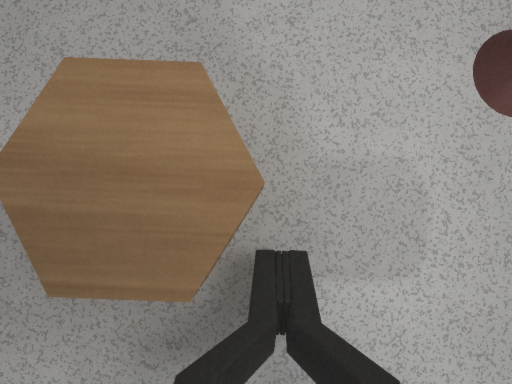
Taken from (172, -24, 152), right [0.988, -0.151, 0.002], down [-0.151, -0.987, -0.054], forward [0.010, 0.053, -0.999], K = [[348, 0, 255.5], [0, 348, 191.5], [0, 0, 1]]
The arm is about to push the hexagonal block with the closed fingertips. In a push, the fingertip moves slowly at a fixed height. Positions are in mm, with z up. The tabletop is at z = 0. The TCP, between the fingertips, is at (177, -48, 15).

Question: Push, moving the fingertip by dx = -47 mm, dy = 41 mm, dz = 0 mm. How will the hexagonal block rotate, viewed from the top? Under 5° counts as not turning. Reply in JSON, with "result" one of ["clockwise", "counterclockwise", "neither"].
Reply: {"result": "neither"}

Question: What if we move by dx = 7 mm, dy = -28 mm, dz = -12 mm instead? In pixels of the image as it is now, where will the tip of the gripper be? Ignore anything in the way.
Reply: (303, 327)
